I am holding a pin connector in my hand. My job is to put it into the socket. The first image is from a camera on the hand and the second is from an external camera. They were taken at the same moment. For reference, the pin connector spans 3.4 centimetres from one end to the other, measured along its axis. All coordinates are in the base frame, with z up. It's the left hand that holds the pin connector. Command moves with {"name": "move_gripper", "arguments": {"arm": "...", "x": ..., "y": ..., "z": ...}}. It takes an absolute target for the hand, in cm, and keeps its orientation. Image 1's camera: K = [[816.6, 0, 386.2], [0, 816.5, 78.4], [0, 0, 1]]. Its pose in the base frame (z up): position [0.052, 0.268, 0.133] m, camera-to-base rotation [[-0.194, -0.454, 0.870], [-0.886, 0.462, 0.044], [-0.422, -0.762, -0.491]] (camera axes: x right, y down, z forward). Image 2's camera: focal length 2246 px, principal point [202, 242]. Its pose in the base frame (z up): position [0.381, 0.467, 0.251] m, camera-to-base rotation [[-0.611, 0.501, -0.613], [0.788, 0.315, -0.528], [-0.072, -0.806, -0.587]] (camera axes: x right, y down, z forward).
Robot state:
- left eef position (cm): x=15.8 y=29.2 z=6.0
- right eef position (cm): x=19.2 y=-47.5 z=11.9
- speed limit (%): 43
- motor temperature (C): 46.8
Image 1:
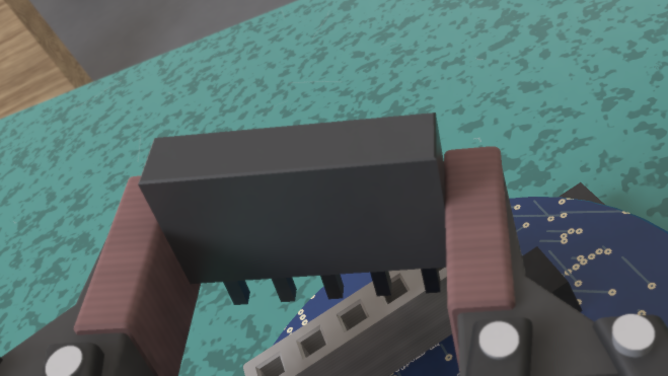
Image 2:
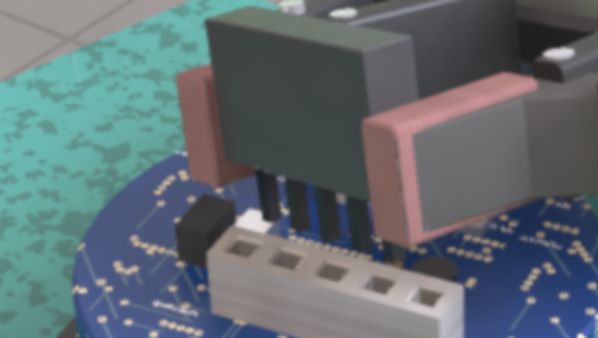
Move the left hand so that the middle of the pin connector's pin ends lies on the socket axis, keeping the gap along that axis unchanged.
{"name": "move_gripper", "arguments": {"arm": "left", "x": 15.8, "y": 29.2, "z": 6.0}}
